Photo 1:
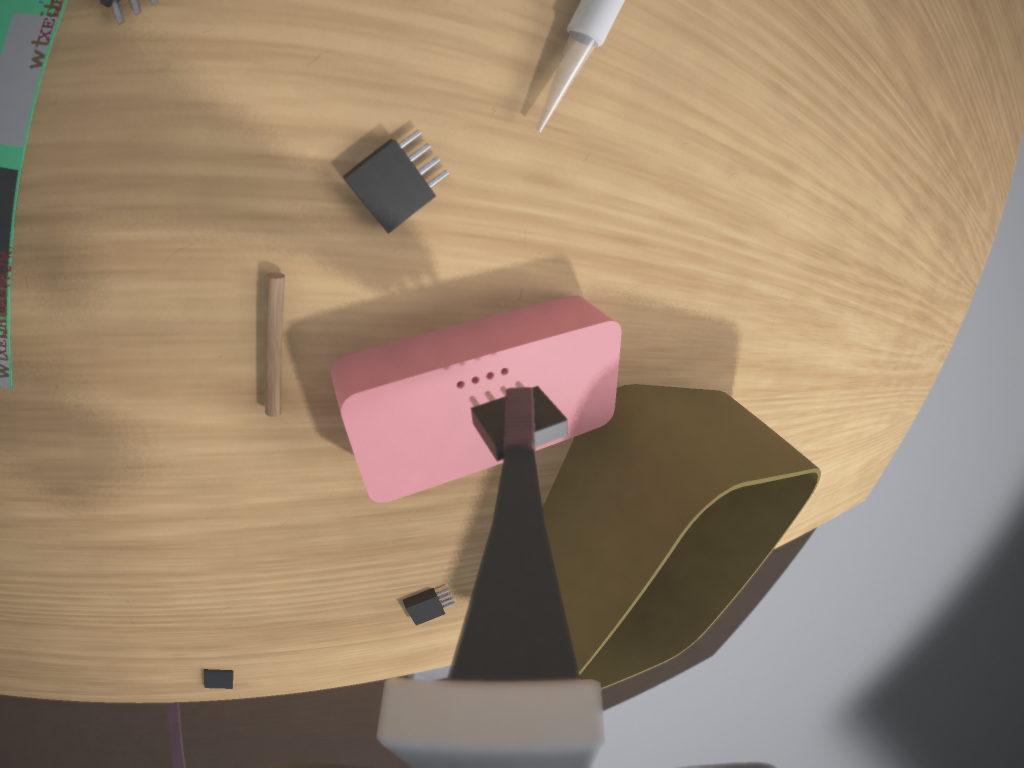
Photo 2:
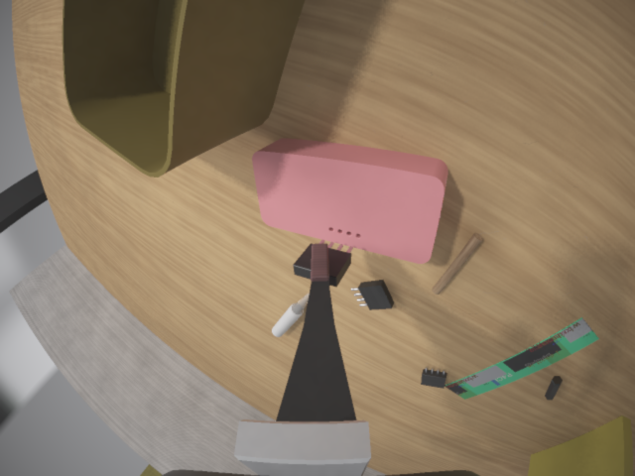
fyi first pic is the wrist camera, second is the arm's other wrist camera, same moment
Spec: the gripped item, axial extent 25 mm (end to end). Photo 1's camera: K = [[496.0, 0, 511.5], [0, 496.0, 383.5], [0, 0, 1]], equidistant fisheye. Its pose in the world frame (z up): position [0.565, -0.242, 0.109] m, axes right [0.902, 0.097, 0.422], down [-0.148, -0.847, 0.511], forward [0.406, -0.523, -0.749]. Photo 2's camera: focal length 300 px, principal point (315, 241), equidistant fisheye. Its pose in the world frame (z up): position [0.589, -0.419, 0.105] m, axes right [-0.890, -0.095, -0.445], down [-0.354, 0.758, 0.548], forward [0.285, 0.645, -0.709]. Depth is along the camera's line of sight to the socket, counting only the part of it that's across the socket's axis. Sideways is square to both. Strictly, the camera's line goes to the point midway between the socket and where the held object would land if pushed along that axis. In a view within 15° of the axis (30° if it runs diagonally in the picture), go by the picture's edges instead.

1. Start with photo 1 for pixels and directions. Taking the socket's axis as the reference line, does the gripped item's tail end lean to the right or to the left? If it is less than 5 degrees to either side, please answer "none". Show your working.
Leading end at (495, 390)
10 mm back along its center line: (508, 409)
If it were straight, that would be at (508, 409)
The difference has a component of 0.0 px to the left
At about 3.48 px/mm, that's 0.0 / 3.48 = 0.0 mm
Its tail end leans asin(0.0 / 10) = 0° that way
So: none
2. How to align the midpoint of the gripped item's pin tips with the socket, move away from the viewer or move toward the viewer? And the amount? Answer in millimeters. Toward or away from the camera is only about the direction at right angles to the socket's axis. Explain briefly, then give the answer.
Photo 1: leading end at (495, 390), socket at (482, 378)
Photo 2: leading end at (336, 244), socket at (344, 232)
Let g be the gap along the axis, d the offset away from photo 1's camera, and s the offset to the right in photo 1
s ≈ 0.7 mm
In photo 1 it looks 5.4 mm out along the axis: 0.63 g + 0.78 d = 5.4
In photo 2 it looks 6.9 mm out along the axis: 0.65 g - 0.46 d + 0.61 s = 6.9
Solving: g = 9.5 mm, d = -0.7 mm
So: away, 0.7 mm
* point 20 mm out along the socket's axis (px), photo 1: (509, 413)
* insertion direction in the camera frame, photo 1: [-0.42, -0.51, 0.75]
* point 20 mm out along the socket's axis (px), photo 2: (328, 255)
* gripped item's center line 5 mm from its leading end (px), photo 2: (332, 250)
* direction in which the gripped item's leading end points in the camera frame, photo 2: [0.45, -0.55, 0.71]
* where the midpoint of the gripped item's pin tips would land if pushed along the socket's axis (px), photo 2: (344, 234)
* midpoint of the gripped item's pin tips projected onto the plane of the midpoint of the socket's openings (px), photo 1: (483, 375)
